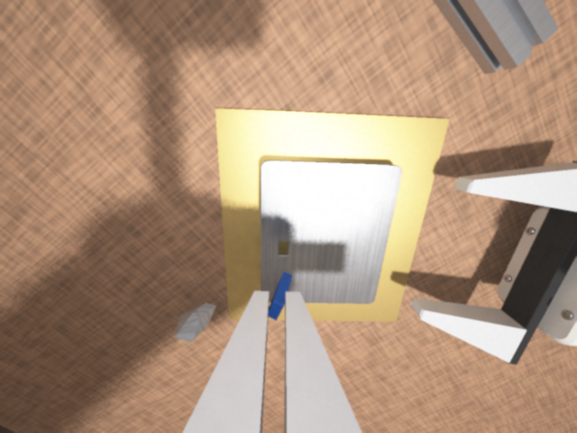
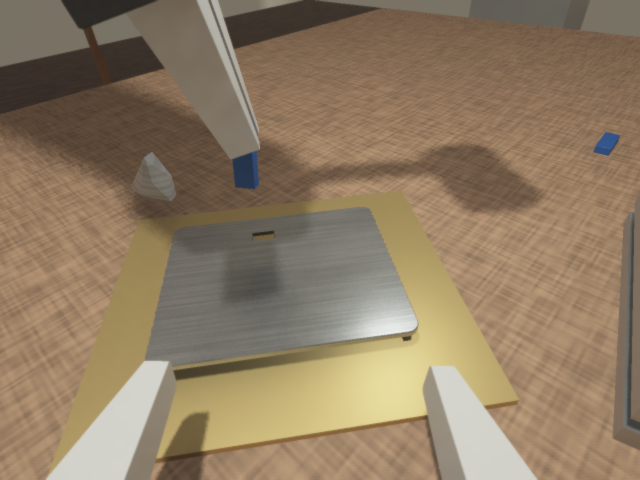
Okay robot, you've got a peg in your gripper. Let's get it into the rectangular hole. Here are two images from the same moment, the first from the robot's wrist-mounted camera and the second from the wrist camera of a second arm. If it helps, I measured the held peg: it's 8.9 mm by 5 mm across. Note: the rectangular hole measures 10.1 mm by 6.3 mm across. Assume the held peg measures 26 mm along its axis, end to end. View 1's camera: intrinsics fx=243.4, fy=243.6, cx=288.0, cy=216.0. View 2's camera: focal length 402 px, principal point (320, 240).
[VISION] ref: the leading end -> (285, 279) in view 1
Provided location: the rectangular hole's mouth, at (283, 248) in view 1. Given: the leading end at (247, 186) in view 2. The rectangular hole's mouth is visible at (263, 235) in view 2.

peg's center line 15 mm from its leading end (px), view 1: (279, 296)
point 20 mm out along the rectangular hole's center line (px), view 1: (283, 266)
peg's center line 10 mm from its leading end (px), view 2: (245, 163)
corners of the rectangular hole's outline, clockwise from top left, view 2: (252, 232), (273, 230), (274, 238), (252, 240)
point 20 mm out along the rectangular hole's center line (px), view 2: (257, 199)
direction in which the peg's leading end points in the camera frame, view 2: [0.00, 0.88, 0.47]
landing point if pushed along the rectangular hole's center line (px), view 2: (256, 237)
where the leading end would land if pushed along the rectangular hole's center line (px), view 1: (284, 253)
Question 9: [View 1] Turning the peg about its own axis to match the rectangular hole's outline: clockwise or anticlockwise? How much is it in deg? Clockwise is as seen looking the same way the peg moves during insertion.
21.0° anticlockwise
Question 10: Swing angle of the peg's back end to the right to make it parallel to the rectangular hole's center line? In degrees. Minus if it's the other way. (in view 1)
10.5
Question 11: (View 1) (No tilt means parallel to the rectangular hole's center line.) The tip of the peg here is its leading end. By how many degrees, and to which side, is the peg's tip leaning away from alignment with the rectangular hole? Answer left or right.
10.5 degrees, right
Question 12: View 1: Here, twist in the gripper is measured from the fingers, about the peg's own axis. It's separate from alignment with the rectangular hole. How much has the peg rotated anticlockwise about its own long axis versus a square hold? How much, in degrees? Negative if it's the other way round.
-21.4
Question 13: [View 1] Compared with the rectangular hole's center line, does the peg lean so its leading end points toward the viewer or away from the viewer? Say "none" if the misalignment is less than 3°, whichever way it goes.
away
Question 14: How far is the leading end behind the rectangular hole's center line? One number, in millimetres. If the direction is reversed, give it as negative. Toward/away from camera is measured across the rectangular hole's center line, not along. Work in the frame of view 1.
3.3
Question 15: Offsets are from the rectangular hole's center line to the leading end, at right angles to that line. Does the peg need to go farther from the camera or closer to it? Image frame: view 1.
Closer to the camera, by 3.3 mm.
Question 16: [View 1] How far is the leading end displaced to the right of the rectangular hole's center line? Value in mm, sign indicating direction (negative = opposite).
0.6
